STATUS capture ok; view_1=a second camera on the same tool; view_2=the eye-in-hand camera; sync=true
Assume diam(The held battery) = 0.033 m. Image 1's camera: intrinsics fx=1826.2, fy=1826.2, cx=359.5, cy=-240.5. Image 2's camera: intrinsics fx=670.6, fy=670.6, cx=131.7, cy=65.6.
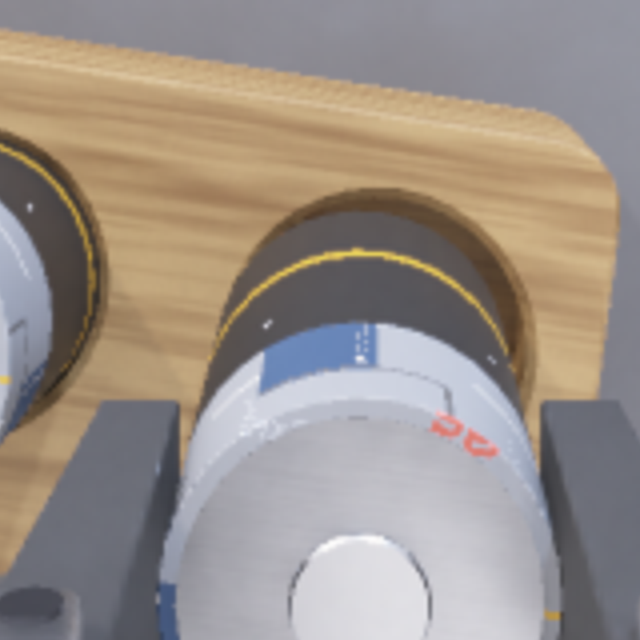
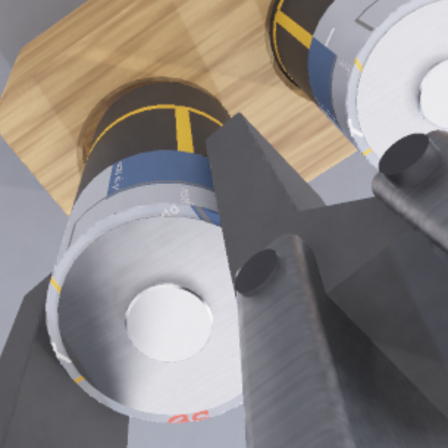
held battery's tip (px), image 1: [360, 354]
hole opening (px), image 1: [378, 349]
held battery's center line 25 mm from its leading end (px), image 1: [360, 436]
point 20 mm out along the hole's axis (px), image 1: [374, 390]
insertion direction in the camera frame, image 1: [0.03, 0.11, 0.99]
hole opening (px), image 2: [158, 154]
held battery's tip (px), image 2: [166, 154]
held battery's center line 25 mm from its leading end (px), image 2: [167, 202]
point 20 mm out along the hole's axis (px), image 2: [167, 196]
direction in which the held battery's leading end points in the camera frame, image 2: [0.04, -0.23, 0.97]
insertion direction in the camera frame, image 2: [-0.05, -0.29, 0.96]
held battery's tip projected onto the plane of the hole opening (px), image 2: [164, 148]
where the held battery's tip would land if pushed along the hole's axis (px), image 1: [360, 349]
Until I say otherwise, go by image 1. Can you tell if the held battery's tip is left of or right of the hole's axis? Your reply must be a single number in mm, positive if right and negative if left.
-2.0
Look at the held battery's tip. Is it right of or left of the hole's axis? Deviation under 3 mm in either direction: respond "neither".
neither
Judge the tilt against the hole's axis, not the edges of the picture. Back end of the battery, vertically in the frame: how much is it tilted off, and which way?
6°, down
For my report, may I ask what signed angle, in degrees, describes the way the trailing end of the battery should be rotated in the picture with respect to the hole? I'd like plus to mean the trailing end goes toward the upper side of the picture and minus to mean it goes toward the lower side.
+6°
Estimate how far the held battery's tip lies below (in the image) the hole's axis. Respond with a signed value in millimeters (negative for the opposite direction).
0.0
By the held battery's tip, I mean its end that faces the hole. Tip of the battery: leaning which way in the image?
Left
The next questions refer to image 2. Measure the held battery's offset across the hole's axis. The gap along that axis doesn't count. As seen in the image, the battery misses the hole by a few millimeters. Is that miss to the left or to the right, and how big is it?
To the right, 1.7 mm
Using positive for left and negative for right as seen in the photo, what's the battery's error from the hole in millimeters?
-1.7 mm
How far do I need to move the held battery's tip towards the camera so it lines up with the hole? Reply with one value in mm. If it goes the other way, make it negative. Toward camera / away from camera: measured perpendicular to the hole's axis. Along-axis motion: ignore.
-1.0
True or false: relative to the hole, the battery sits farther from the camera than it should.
False
